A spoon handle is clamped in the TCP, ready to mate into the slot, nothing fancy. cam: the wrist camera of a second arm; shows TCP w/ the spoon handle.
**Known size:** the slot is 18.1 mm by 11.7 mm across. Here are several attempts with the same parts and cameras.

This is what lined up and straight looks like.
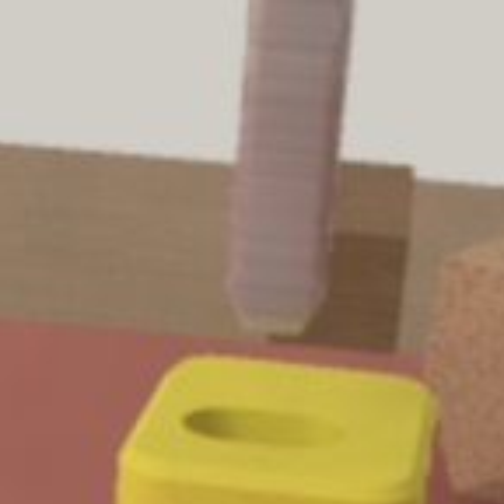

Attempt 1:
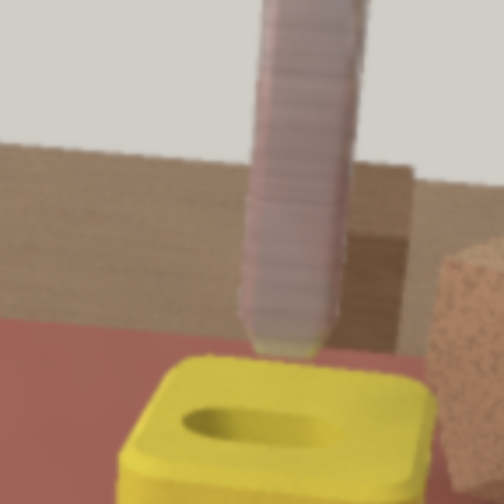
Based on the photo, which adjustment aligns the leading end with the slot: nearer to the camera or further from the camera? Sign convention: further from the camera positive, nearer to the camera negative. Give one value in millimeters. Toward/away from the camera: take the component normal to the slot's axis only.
+0.9
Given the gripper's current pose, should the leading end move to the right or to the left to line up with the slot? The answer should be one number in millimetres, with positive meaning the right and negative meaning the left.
-1.6
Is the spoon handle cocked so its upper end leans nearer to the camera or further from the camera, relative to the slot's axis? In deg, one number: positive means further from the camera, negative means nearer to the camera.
0

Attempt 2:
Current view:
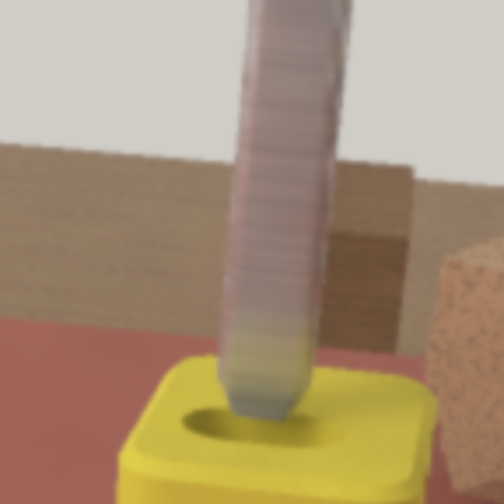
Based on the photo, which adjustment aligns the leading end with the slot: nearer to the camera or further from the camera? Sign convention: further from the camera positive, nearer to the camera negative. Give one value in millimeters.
-3.6
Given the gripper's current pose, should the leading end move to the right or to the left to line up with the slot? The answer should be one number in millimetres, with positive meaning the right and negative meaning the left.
+0.4
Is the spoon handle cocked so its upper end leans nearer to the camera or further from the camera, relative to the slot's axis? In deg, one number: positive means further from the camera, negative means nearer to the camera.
0

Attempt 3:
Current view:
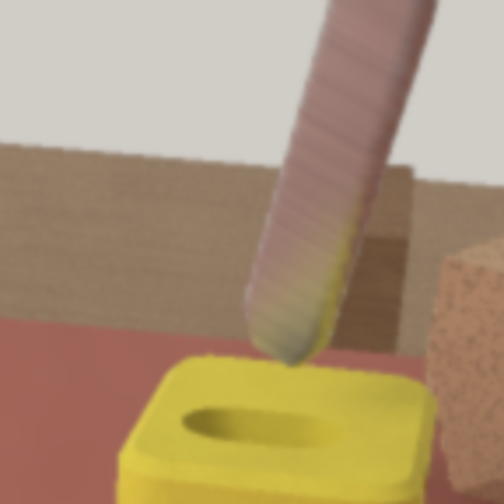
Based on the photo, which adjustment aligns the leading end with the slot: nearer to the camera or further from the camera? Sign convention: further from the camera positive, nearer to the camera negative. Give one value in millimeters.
-5.4
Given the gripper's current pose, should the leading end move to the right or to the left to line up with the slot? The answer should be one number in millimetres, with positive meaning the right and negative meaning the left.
-0.8
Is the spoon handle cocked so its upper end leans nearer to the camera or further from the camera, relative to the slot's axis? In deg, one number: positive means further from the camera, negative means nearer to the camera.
-22

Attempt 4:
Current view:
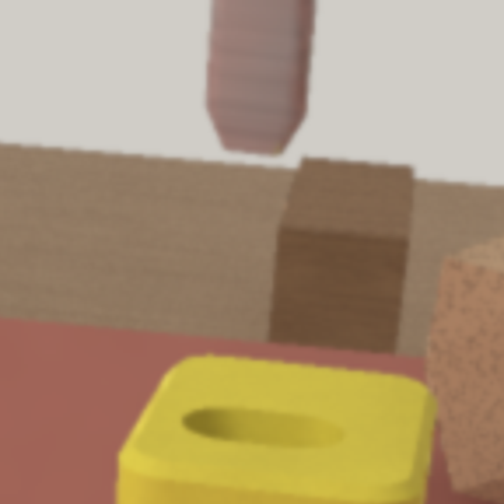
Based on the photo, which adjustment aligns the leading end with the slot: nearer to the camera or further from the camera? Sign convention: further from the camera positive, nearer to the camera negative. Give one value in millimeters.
-0.9
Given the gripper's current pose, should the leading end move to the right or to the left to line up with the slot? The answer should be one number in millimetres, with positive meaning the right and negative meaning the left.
+3.6
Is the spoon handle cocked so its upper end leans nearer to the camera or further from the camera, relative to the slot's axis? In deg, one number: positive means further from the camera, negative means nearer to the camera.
-6

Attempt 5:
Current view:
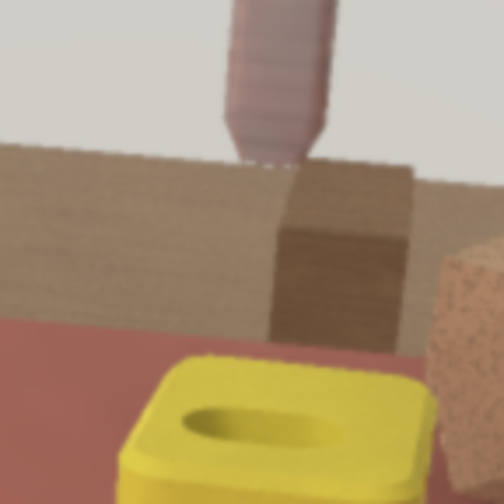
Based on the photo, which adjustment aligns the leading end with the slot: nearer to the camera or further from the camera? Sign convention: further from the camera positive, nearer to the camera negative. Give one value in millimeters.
0.0
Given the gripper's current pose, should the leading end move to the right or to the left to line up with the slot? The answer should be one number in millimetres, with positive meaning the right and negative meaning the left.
+1.7
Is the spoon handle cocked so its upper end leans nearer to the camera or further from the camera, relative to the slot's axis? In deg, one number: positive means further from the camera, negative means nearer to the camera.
0

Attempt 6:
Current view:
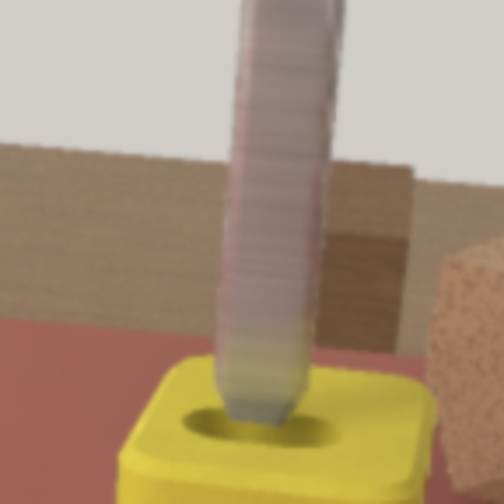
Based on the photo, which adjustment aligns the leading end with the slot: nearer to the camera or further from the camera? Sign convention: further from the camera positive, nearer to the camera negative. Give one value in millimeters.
-2.1
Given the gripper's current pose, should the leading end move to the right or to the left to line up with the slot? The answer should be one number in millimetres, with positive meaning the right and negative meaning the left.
+0.7
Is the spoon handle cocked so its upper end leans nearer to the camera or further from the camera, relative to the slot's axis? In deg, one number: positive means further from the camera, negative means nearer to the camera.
0

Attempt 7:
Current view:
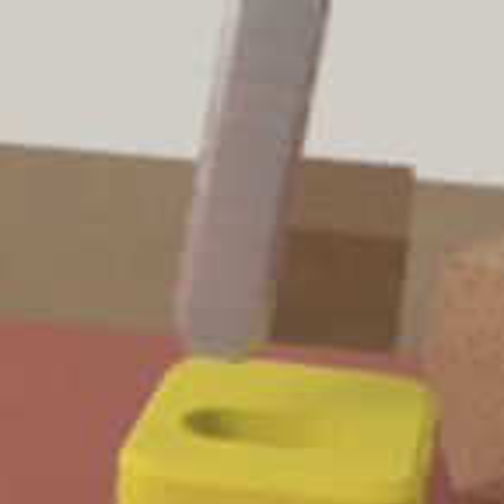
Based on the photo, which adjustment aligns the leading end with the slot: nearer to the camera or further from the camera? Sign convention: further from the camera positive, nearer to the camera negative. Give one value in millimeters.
-1.1
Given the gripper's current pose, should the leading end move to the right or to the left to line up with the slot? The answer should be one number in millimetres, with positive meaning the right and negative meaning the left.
+6.0
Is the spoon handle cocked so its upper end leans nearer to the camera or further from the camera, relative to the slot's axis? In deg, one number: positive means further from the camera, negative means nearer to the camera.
+5
